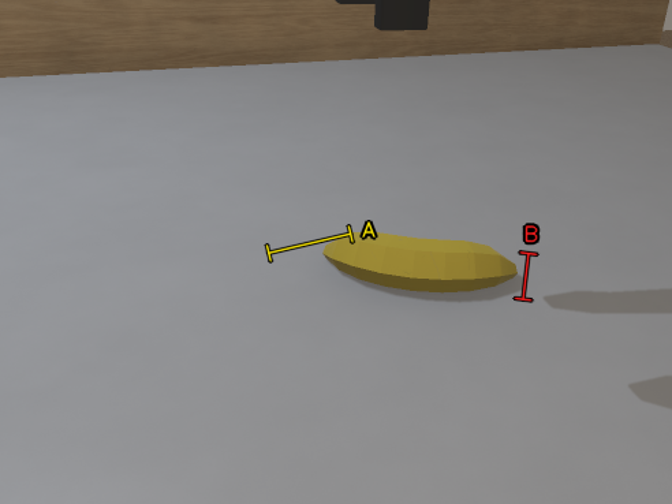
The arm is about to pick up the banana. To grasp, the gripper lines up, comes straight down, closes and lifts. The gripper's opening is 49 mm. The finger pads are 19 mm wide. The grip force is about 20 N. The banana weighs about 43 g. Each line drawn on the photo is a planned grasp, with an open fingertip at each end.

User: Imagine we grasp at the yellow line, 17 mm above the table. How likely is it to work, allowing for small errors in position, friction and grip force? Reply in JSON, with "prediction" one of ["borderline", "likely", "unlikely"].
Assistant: {"prediction": "unlikely"}
